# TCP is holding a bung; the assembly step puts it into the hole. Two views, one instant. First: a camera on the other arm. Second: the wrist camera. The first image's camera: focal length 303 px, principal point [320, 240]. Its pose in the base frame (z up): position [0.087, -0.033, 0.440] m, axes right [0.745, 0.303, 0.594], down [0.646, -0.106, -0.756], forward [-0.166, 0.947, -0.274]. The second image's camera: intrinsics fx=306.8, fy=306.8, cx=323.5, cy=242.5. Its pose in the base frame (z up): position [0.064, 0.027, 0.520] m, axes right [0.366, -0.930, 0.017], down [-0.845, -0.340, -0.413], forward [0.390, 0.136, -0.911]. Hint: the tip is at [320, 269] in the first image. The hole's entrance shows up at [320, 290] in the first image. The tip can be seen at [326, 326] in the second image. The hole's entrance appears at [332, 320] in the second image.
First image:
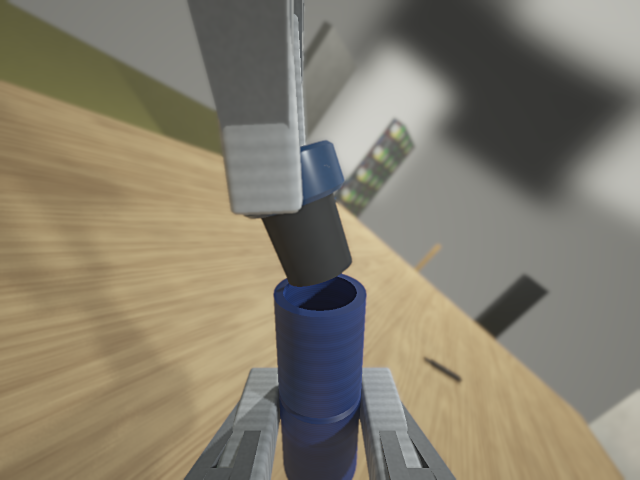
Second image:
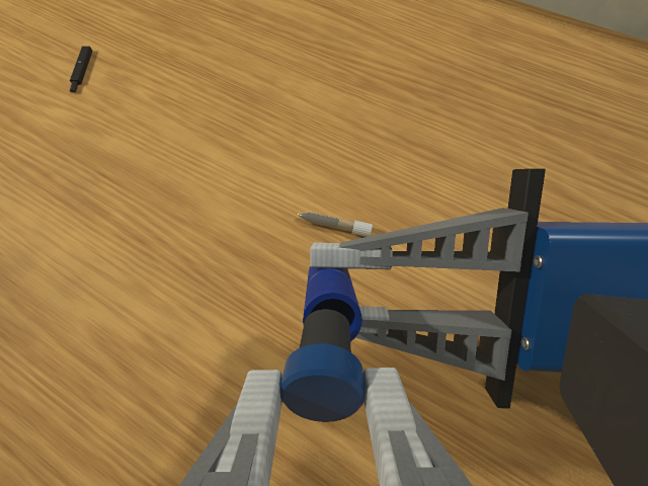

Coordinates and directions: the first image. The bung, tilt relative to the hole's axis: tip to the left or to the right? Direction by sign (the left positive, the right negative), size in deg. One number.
-18.7
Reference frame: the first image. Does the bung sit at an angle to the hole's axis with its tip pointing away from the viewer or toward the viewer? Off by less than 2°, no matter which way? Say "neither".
Toward
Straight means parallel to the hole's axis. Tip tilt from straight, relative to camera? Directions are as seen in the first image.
4.5° toward the camera.
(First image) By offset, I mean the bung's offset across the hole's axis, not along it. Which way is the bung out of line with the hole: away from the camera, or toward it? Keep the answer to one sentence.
It is out of line away from the camera.
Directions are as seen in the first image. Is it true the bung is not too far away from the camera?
No
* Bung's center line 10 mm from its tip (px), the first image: [305, 228]
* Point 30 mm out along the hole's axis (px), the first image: [320, 148]
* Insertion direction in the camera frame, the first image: [0.00, 0.94, 0.33]
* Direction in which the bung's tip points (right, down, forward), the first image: [0.32, 0.91, 0.25]
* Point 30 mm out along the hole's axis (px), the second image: [337, 376]
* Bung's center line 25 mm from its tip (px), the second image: [321, 398]
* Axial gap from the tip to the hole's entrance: 4.1 mm
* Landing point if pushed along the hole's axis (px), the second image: [326, 320]
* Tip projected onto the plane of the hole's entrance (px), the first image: [320, 286]
